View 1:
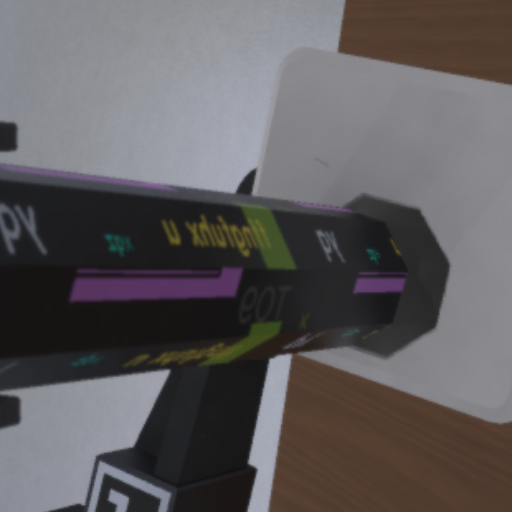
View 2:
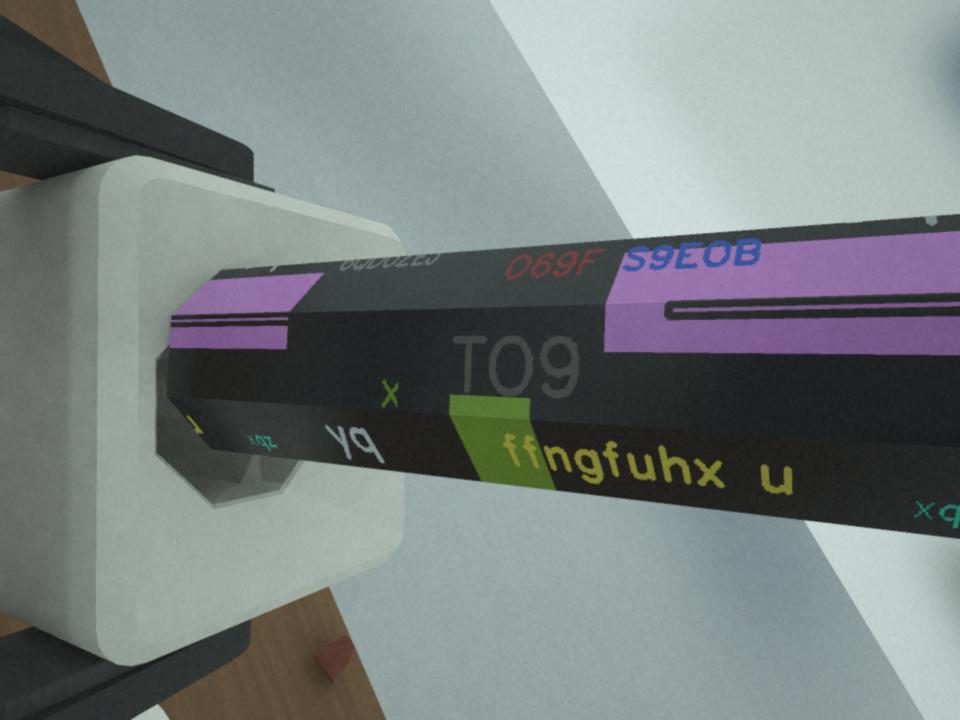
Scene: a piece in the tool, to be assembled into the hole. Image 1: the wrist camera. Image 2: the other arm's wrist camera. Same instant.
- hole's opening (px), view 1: (374, 275)
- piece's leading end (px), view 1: (343, 276)
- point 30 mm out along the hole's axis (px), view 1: (260, 287)
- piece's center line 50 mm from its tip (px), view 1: (121, 275)
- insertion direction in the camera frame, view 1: [0.48, 0.01, 0.88]
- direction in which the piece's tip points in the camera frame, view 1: [0.46, 0.05, 0.88]
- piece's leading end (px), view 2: (245, 361)
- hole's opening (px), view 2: (250, 400)
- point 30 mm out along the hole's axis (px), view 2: (484, 415)
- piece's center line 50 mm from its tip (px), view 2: (742, 372)
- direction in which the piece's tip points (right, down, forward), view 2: [-0.88, -0.01, 0.47]
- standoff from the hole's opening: 0.6 mm
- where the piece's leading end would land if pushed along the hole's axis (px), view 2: (242, 361)
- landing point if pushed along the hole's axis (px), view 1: (345, 276)
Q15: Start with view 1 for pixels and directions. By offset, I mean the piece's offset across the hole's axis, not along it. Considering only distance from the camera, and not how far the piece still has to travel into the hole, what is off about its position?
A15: It is too far from the camera
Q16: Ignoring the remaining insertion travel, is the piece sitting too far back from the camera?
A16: Yes.
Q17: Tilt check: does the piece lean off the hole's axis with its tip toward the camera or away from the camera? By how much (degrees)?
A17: away, 1°
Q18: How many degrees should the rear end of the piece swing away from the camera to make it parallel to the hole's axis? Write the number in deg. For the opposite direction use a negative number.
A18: +1
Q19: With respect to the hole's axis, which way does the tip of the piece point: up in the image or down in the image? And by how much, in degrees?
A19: down, 3°
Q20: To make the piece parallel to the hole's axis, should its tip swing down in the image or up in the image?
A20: up
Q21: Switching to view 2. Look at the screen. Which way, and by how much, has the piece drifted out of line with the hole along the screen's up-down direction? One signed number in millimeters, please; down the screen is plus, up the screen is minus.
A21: -4.3 mm
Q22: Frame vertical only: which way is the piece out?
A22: Toward the top
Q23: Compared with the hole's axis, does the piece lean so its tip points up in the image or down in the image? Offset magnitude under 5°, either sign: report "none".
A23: none
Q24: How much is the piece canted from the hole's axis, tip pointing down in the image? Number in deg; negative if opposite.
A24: 0
